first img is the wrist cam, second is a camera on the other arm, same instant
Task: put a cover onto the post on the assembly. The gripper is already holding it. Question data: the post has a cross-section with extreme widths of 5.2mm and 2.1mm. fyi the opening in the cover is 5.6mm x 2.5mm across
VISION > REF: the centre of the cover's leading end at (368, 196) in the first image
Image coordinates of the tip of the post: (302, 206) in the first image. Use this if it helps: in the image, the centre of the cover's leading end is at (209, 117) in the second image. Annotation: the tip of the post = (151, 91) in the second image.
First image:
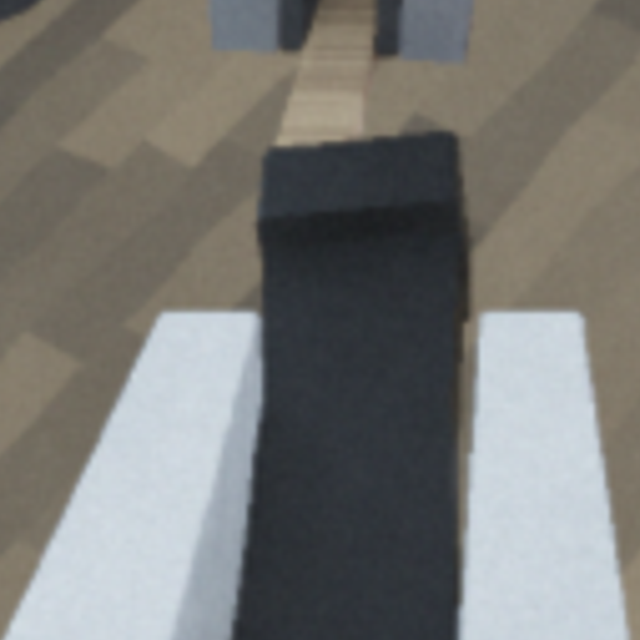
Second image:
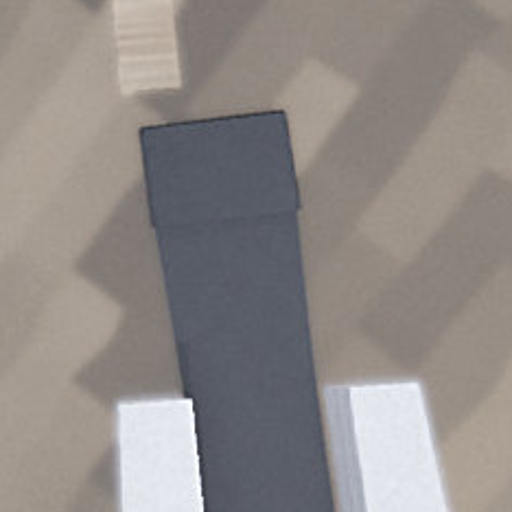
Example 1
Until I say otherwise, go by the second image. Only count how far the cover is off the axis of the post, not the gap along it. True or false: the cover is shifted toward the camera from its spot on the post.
True
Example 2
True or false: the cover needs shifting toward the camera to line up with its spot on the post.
False
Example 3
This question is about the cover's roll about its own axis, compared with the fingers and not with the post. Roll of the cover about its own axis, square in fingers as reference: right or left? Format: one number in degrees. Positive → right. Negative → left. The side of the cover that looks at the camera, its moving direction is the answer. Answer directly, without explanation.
-5
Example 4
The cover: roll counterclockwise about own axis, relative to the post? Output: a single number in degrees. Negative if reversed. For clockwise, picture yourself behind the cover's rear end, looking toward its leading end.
6
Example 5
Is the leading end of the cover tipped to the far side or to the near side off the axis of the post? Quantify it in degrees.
Near side, 11°
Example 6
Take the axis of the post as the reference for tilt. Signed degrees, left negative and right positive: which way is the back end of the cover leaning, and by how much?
+2°
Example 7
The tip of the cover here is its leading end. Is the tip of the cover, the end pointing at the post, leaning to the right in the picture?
No
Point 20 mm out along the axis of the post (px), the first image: (266, 347)
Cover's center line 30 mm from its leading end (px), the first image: (355, 516)
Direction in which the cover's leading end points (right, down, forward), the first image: [-0.05, -0.47, 0.88]
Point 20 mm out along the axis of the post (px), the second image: (175, 331)
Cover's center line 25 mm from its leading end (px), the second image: (254, 425)
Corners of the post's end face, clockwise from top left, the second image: (121, 91), (181, 86), (179, 92), (120, 96)
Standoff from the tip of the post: 3.1 mm
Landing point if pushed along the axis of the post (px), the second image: (205, 82)
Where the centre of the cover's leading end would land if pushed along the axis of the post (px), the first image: (371, 177)
